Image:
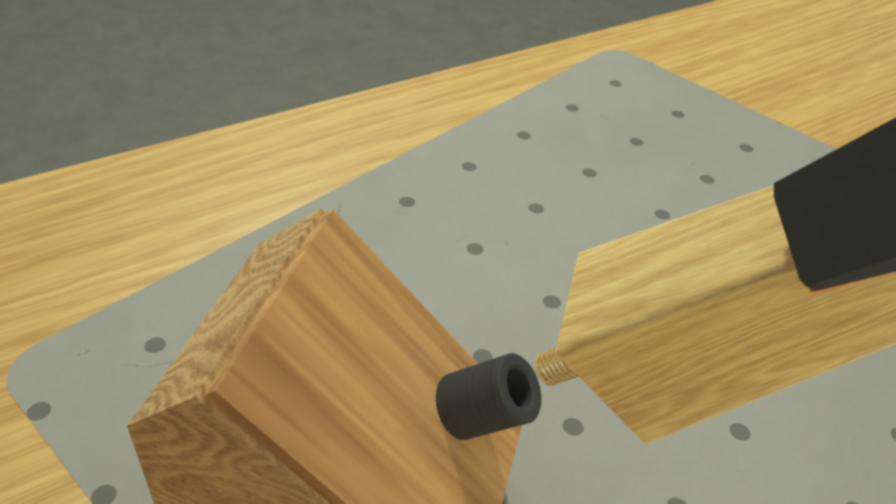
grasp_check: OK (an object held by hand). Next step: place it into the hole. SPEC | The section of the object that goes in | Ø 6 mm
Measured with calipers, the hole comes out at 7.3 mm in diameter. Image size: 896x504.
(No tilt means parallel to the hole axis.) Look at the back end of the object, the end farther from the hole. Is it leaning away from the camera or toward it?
Toward it
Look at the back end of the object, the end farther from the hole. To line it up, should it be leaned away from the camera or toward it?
Away
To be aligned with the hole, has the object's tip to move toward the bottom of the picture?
yes
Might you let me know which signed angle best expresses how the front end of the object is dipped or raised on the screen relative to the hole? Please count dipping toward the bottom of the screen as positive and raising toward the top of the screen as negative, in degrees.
+3°
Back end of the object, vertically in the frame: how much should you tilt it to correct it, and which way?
3°, down
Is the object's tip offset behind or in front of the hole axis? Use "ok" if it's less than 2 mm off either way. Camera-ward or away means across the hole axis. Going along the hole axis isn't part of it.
ok
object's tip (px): [545, 369]
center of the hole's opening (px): [521, 387]
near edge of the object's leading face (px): [535, 372]
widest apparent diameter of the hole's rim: 42 px
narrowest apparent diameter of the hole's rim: 23 px
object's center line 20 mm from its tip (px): [645, 332]
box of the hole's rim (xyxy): [508, 367, 533, 407]
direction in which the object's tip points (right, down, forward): [-0.70, 0.38, 0.60]
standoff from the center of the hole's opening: 7 mm
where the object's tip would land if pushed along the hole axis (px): [513, 379]
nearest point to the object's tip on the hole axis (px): [552, 377]
